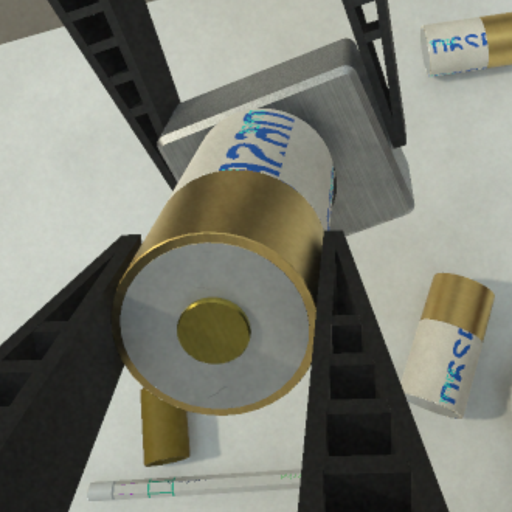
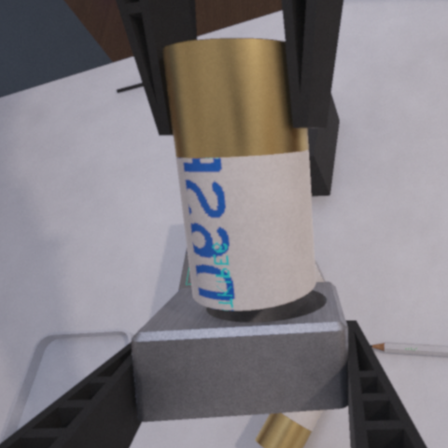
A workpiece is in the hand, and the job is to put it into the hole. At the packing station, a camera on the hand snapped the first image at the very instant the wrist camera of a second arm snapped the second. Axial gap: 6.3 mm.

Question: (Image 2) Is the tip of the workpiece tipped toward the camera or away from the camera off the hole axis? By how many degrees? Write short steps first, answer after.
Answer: Tip at (255, 286)
50 mm back along its center line: (238, 96)
If it were straight, that would be at (246, 98)
The difference has a component of 3.1 px toward the camera
At about 0.64 px/mm, that's 3.1 / 0.64 = 4.8 mm
Its back end leans asin(4.8 / 50) = 6° that way, so its tip points away from the camera
Final answer: away, 6 degrees

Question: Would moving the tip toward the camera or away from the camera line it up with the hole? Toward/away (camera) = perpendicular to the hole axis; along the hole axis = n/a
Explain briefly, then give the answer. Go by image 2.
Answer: Image 2: tip at (255, 286), hole at (267, 302)
Image 1: tip at (264, 174), hole at (268, 184)
Let g be the gap along the axis, d the offset away from image 2's camera, and s the offset to the right in image 2
s ≈ -3.1 mm
In image 2 it looks 4.4 mm out along the axis: 0.96 g + 0.28 d = 4.4
In image 1 it looks -1.3 mm across the axis (right is positive): 0.65 d - 0.76 s = -1.3
Solving: g = 6.2 mm, d = -5.6 mm
Final answer: away

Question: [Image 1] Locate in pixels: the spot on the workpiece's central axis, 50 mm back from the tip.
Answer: (227, 290)

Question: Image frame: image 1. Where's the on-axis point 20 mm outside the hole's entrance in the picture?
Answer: (258, 229)

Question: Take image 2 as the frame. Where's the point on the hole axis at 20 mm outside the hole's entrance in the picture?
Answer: (264, 233)

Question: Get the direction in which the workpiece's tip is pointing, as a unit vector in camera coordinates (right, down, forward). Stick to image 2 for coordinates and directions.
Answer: [0.04, 0.97, 0.22]

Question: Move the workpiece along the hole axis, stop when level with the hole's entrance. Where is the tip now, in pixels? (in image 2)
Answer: (256, 308)

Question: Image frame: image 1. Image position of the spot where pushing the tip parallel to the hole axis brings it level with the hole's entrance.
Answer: (267, 161)

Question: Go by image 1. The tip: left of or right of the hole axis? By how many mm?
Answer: left, 1.3 mm

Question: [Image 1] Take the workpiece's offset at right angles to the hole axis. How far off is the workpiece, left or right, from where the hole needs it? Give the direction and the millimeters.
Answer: 1.3 mm left

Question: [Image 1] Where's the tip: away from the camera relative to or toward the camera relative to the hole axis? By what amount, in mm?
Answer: toward, 6.2 mm

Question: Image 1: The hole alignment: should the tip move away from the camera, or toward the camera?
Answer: away
